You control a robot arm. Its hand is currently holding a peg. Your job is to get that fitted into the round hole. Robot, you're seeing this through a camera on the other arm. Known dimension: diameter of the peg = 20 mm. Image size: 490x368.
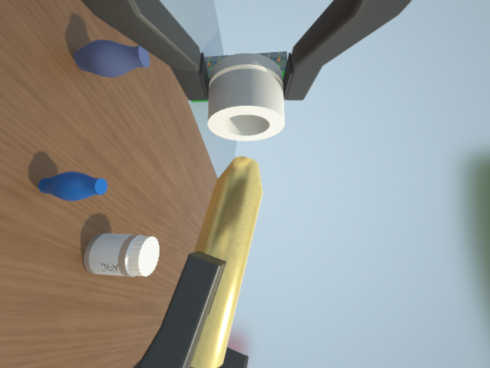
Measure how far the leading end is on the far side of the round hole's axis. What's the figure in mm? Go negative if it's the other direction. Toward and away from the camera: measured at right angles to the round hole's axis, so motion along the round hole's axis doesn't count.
1.8
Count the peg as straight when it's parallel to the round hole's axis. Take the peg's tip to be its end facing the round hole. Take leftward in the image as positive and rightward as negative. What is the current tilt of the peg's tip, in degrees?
-15°
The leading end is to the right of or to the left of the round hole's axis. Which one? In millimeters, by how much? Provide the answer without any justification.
Left, 0.1 mm
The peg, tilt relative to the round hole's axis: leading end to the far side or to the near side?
Far side
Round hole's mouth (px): (246, 126)
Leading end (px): (246, 163)
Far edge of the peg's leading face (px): (245, 168)
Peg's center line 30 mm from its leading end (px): (227, 231)
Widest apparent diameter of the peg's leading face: 26 px
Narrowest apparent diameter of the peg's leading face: 11 px
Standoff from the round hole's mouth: 16.2 mm
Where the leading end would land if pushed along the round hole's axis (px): (245, 128)
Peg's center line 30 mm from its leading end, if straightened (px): (246, 234)
